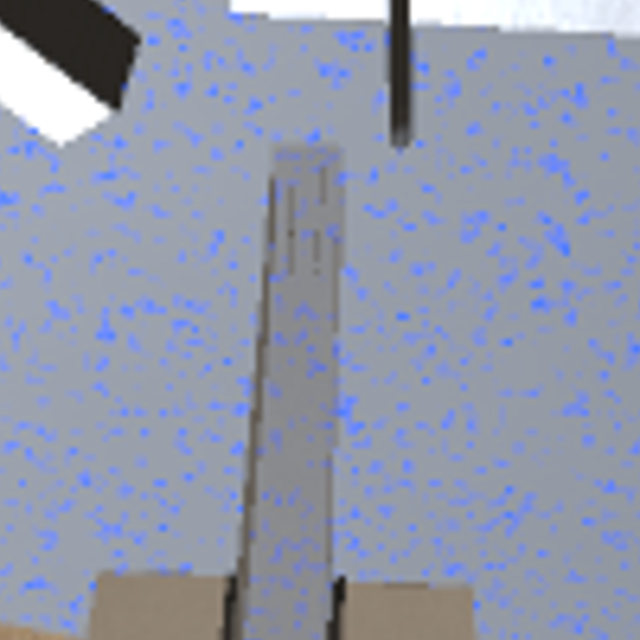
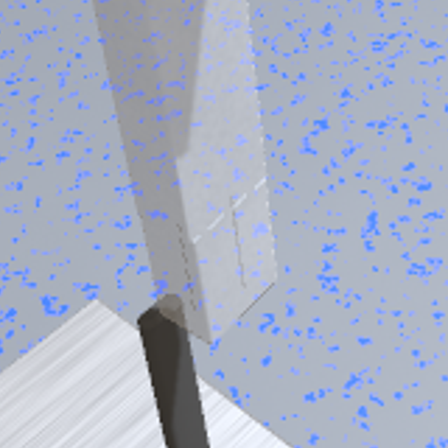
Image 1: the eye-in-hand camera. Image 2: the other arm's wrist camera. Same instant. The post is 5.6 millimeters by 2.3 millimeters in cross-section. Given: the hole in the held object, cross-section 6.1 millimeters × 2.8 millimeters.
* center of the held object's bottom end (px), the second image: (219, 297)
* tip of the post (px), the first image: (401, 131)
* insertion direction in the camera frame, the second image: [0.11, 0.80, 0.59]
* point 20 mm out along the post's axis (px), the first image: (404, 263)
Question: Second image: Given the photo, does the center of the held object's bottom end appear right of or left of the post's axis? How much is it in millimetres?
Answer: 6 mm right
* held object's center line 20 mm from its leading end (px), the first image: (300, 324)
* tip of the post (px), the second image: (158, 307)
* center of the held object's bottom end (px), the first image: (308, 180)
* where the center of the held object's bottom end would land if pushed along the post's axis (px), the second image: (227, 348)
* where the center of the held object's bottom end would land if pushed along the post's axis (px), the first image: (310, 133)
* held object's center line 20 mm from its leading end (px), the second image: (194, 142)
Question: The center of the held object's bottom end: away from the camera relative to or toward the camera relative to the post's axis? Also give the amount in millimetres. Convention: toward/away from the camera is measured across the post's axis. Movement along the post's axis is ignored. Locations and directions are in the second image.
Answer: 7 mm toward
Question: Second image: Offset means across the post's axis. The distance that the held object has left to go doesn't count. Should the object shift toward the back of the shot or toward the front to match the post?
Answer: Toward the back
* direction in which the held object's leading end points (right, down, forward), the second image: [0.11, 0.80, 0.59]
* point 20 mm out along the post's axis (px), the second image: (129, 167)
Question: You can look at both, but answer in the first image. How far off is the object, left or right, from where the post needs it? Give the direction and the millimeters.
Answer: 10 mm left
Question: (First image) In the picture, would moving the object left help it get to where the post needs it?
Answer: No
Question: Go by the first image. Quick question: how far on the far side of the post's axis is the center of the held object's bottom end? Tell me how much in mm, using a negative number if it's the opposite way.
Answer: 0
